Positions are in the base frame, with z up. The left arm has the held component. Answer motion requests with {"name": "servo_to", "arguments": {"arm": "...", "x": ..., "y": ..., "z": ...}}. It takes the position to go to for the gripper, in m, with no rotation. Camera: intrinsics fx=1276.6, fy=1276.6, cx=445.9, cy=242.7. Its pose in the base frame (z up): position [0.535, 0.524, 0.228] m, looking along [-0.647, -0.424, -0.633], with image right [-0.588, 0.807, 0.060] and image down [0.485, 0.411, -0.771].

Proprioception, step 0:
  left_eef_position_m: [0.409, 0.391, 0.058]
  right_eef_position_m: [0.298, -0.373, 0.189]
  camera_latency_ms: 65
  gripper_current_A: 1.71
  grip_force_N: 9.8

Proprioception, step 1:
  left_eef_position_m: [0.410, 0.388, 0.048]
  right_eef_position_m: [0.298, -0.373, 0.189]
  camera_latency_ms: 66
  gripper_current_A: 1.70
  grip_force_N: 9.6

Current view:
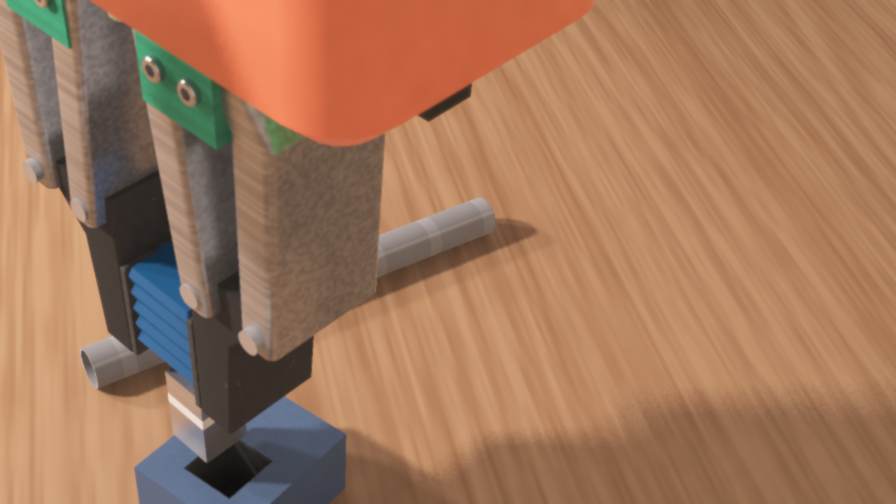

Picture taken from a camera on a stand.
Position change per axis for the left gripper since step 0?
[0.001, -0.003, -0.010]

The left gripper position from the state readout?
[0.410, 0.388, 0.048]

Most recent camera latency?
66 ms

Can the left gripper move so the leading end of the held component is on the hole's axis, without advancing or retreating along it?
{"name": "servo_to", "arguments": {"arm": "left", "x": 0.410, "y": 0.393, "z": 0.048}}
